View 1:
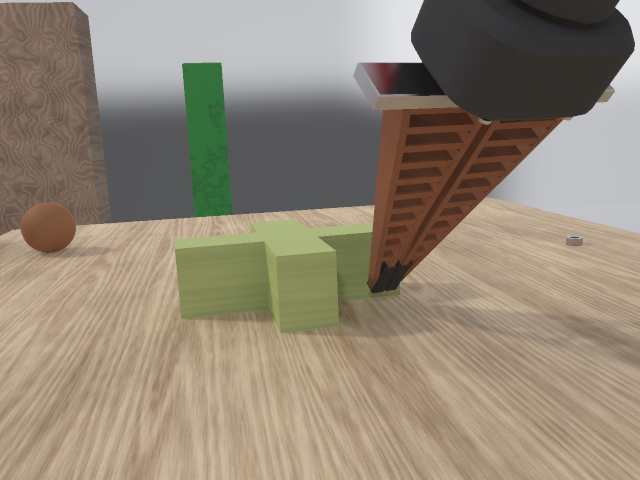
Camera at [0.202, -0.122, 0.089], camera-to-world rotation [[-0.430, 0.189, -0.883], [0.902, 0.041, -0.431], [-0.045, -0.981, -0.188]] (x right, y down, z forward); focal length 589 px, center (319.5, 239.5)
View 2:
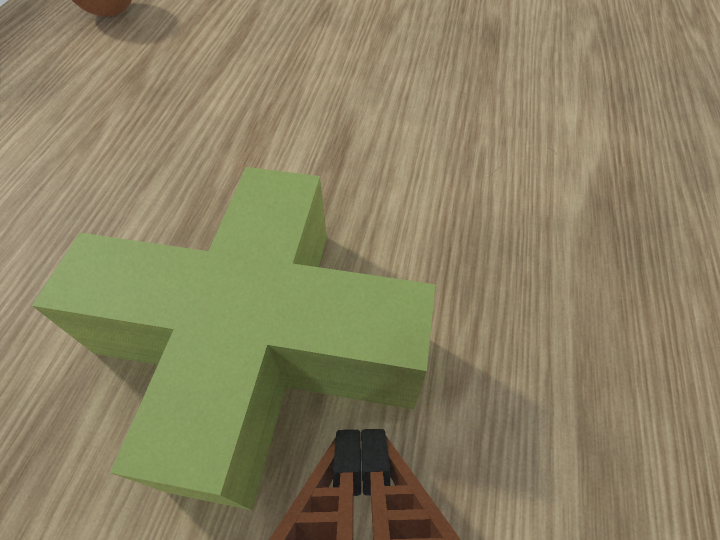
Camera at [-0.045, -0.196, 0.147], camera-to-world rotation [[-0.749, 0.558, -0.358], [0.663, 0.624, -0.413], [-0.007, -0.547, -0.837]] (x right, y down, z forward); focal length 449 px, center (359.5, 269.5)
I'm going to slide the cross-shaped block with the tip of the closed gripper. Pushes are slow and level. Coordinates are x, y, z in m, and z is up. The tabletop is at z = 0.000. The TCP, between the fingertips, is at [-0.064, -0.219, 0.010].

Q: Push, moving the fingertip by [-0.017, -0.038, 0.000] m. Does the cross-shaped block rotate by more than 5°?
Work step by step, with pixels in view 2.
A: The push goes from [360, 440] to [322, 318].
In view 2, it goes mostly up.
The center of mass is at [248, 322]. Projected to the push's height, it's at [253, 332].
The push's line passes right of the center of mass.
Pushing up, right of the center of mass, turns it counterclockwise.
Answer: Yes.

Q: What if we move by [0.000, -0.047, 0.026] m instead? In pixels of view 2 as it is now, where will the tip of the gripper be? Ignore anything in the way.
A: [251, 291]

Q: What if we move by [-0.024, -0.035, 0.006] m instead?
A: [345, 302]
